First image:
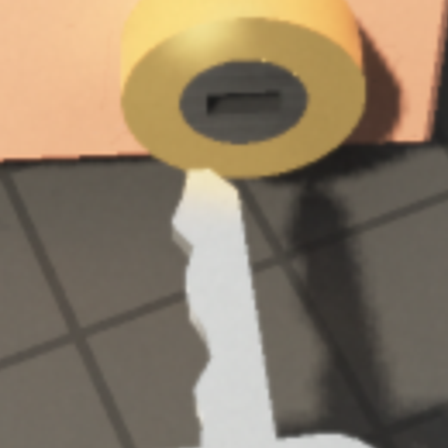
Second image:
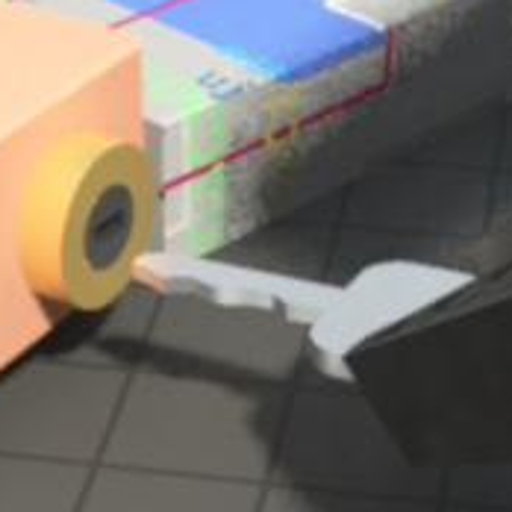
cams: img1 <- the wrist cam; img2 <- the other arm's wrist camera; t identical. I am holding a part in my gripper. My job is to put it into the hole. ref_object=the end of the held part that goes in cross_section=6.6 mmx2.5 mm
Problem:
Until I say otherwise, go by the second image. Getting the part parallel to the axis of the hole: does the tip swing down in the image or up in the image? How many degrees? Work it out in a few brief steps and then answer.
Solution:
Tip at (136, 266)
30 mm back along its center line: (333, 309)
If it were straight, that would be at (325, 328)
The difference has a component of 20.0 px up in the image
At about 7.67 px/mm, that's 20.0 / 7.67 = 2.6 mm
Its rear end leans asin(2.6 / 30) = 5° that way, so its tip points down in the image
=> 5° up
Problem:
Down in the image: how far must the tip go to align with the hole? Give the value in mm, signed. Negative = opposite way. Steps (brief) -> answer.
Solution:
Tip at (136, 266), hole at (109, 227)
Gap along the axis ≈ 7.8 mm
Pushed straight in, it lands at (90, 251)
Its miss has a component of 29.0 px down in the image
Scale that way ≈ 7.2 px/mm
Offset = 29.0 / 7.2 = 4.0 mm
=> -4.0
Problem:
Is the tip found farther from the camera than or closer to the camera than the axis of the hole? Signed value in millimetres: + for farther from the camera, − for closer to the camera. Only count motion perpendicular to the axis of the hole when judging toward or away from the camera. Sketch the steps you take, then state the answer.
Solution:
The second image: tip at (136, 266), hole at (109, 227)
The first image: tip at (199, 178), hole at (243, 103)
Let g be the gap along the axis, d the offset away from the second image's camera, and s the offset downward in the second image
s ≈ 4.0 mm
In the second image it looks 5.2 mm out along the axis: 0.86 g + 0.5 d = 5.2
In the first image it looks -4.7 mm across the axis (right is positive): 0.8 d - 0.6 s = -4.7
Solving: g = 7.7 mm, d = -2.9 mm
=> -2.9
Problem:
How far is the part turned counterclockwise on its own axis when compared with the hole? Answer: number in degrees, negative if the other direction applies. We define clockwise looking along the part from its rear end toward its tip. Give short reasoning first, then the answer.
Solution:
Across its tip, its midline runs from (136, 258) to (137, 274)
Matched to the hole, that would run from (136, 258) to (137, 274)
So it's rolled about 0°
=> 0
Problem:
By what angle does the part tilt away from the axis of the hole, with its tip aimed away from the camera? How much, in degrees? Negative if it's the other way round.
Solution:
-1
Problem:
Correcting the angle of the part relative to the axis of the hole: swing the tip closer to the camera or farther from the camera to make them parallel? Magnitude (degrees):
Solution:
1° farther
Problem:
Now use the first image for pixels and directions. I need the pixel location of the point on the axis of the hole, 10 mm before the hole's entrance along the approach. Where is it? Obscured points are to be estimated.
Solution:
(249, 184)
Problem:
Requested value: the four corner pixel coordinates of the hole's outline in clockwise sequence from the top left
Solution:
(206, 94), (281, 91), (280, 111), (207, 115)
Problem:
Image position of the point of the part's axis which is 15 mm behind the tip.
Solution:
(216, 304)
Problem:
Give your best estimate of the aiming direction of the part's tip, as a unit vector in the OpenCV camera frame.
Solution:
[-0.13, -0.79, 0.60]
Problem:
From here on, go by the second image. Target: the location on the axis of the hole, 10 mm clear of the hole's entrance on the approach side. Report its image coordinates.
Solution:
(168, 246)
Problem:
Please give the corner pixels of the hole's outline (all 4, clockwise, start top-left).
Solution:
(94, 228), (123, 206), (123, 226), (95, 248)
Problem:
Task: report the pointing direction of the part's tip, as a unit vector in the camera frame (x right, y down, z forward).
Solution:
[-0.87, -0.26, 0.41]
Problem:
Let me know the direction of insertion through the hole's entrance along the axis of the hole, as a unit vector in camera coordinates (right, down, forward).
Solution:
[-0.84, -0.34, 0.42]
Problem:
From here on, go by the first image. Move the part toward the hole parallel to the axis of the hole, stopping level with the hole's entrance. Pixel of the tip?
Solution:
(196, 116)
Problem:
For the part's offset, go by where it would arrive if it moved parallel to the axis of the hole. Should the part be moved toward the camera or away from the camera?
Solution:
toward the camera
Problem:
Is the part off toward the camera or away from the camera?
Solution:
away from the camera
